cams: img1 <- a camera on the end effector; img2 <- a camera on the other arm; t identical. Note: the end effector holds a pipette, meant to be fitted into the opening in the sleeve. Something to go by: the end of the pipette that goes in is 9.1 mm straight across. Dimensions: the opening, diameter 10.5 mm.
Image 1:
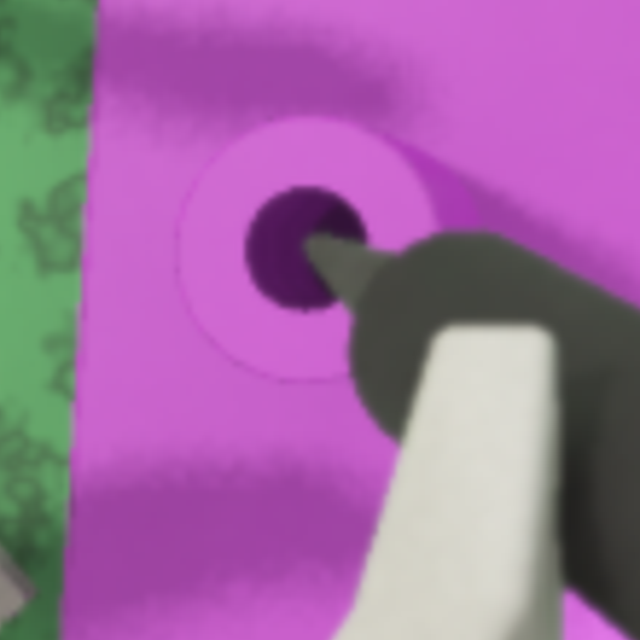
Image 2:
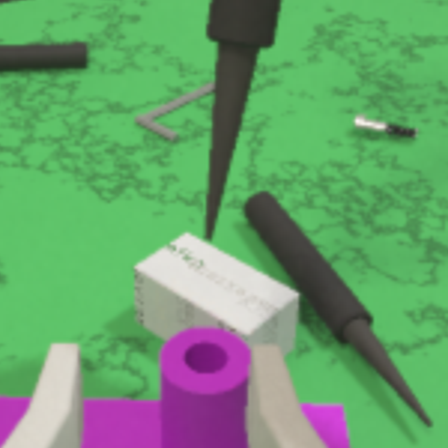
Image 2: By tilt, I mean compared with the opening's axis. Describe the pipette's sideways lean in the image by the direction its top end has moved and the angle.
Right, 7°
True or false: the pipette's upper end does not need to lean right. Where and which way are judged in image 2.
true
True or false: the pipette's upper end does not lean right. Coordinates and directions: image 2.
false
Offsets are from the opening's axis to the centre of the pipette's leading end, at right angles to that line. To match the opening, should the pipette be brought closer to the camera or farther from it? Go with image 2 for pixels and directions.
Closer
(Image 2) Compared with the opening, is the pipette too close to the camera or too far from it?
Too far
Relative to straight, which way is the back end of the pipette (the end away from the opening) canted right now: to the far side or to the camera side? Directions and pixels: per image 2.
Far side
